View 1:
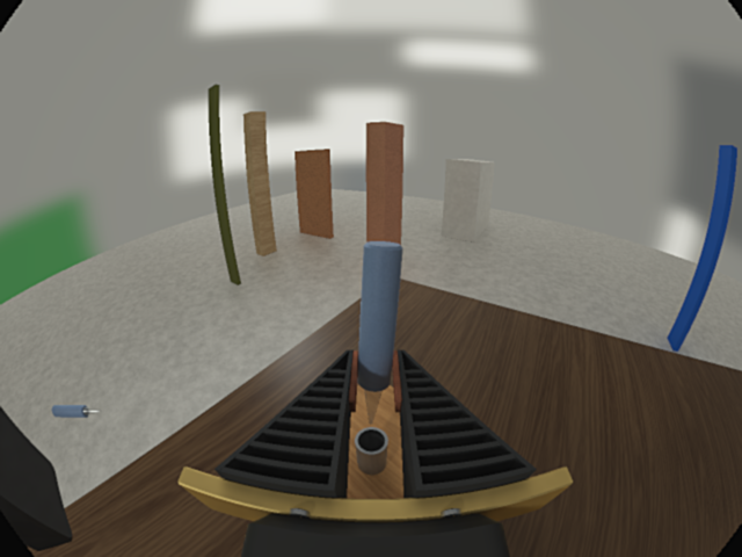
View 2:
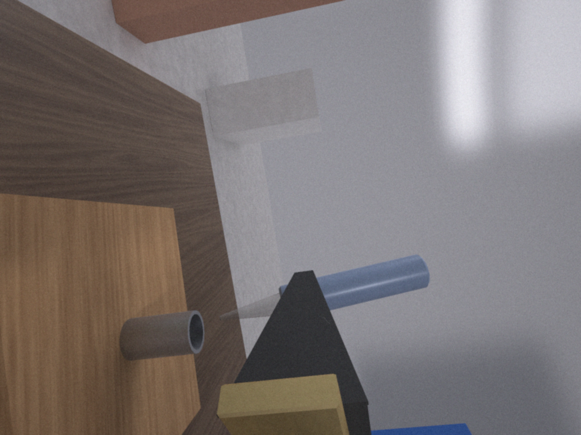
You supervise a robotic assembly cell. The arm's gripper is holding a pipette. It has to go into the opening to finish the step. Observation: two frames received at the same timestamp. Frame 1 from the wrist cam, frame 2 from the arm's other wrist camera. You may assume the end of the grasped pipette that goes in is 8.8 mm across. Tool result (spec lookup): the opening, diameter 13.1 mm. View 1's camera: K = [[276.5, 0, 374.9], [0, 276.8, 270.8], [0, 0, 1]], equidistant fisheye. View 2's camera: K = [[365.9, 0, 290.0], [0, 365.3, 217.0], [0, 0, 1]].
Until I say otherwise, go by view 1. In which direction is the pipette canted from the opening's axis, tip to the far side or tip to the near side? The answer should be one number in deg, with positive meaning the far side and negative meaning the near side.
-11
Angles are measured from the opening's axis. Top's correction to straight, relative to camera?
11° toward the camera.
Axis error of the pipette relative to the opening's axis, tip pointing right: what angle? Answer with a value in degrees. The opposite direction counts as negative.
-4
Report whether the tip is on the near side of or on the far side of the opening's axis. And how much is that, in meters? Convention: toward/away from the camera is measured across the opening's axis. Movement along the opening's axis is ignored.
far side, 0.005 m
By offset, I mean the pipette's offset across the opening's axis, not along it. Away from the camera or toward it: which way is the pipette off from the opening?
away
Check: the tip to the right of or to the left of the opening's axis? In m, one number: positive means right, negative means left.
0.000
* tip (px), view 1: [370, 423]
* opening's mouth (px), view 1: [371, 440]
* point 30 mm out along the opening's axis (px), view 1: [370, 404]
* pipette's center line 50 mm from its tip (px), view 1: [377, 330]
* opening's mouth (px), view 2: [196, 331]
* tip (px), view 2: [220, 318]
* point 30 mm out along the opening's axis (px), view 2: [273, 322]
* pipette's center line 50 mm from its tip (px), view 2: [344, 288]
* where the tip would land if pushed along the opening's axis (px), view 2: [198, 320]
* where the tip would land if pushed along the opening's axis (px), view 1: [370, 432]
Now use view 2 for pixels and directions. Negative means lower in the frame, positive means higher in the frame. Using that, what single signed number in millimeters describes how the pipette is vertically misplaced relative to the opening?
+4 mm
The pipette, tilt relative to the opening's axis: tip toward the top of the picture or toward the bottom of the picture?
down
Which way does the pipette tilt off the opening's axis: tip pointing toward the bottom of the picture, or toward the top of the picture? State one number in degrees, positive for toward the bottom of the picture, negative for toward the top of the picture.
+6
